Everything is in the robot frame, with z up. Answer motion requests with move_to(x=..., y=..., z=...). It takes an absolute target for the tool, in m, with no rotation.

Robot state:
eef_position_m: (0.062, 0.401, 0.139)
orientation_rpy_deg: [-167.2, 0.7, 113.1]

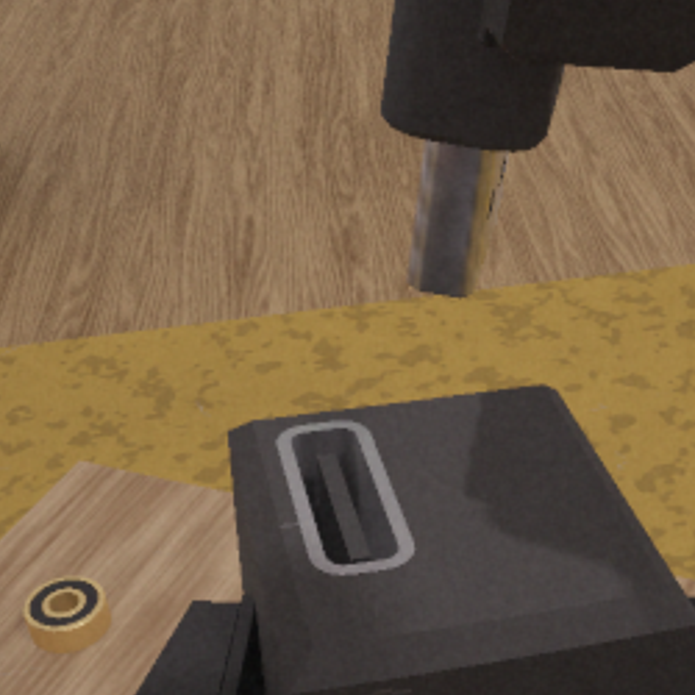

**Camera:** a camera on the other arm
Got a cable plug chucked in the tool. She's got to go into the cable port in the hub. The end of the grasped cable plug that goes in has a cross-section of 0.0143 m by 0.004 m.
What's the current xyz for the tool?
(0.062, 0.401, 0.139)
